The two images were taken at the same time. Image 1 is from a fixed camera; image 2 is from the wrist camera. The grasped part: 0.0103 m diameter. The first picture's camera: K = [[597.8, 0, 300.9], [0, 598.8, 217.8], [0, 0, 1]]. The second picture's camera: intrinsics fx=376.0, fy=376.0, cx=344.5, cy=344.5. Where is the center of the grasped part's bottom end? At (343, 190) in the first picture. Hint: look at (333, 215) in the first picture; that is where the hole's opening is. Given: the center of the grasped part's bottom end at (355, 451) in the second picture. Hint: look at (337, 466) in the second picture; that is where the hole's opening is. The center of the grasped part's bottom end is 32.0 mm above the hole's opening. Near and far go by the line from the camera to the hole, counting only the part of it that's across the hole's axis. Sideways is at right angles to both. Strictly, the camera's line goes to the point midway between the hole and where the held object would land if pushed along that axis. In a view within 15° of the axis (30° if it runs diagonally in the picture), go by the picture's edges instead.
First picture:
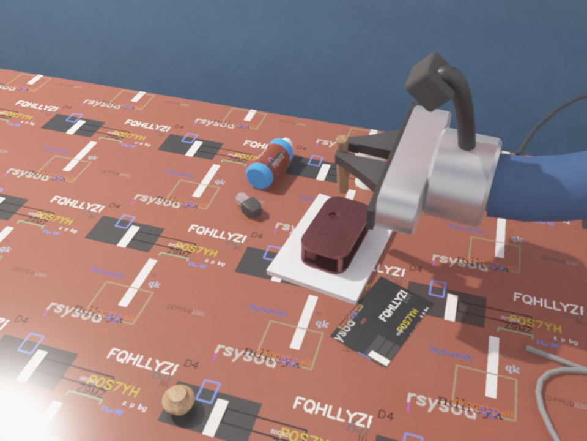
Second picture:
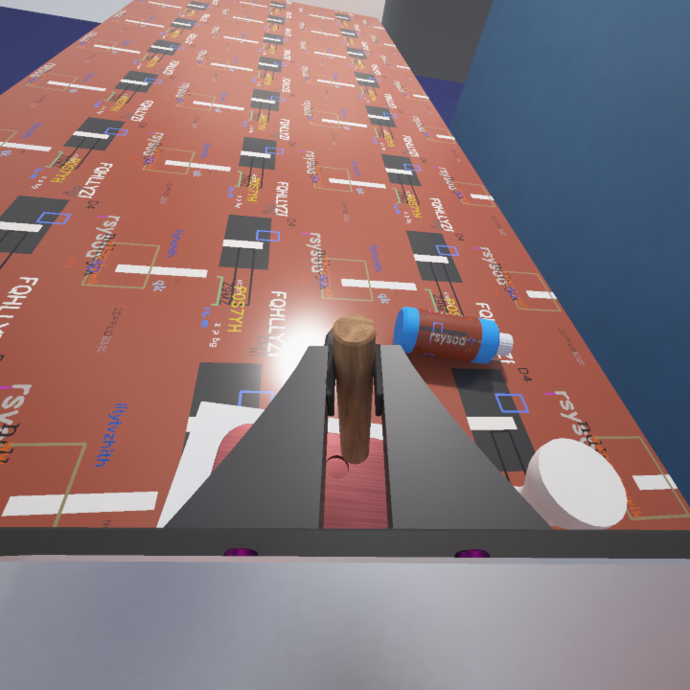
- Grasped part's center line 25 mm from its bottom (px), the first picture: (342, 171)
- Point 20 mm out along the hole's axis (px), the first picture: (334, 199)
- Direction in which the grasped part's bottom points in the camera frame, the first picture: [0.07, 0.63, 0.77]
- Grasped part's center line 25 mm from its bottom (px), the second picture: (354, 416)
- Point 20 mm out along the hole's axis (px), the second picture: (344, 447)
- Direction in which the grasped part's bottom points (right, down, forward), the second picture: [0.02, 0.65, 0.76]
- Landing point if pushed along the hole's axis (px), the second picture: (341, 482)
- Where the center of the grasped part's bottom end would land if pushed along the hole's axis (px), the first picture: (341, 216)
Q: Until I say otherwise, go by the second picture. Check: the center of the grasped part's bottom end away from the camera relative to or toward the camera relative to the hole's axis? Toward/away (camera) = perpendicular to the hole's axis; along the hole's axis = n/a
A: Toward
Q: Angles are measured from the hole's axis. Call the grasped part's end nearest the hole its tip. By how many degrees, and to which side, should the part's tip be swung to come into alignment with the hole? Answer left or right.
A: 10 degrees, left
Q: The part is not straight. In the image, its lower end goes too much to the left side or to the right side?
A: right
